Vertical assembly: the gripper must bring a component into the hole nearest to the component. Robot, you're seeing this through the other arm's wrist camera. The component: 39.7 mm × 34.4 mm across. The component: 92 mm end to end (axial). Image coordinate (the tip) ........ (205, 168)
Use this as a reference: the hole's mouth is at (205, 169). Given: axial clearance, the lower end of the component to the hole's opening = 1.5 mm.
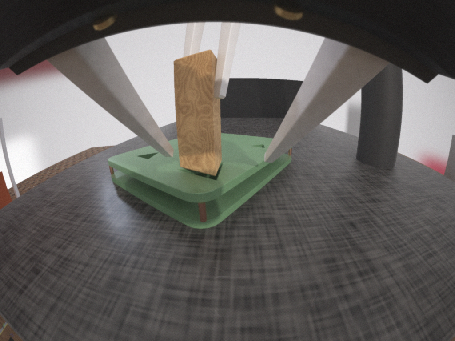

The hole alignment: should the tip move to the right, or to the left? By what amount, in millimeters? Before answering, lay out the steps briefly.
Tip at (205, 168), hole at (205, 169)
Gap along the axis ≈ 1.5 mm
Pushed straight in, it lands at (205, 169)
Its miss has a component of 0.3 px to the right
Scale that way ≈ 1.17 px/mm
Offset = 0.3 / 1.17 = 0.3 mm
So: 0.3 mm left
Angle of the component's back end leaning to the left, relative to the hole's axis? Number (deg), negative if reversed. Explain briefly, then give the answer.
Tip at (205, 168)
50 mm back along its center line: (202, 108)
If it were straight, that would be at (202, 108)
The difference has a component of 0.0 px to the right
At about 1.27 px/mm, that's 0.0 / 1.27 = 0.0 mm
Its back end leans asin(0.0 / 50) = 0° that way
So: 0
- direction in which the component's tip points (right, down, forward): [0.02, 0.94, 0.35]
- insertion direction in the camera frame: [0.02, 0.94, 0.35]
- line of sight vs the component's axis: 71°
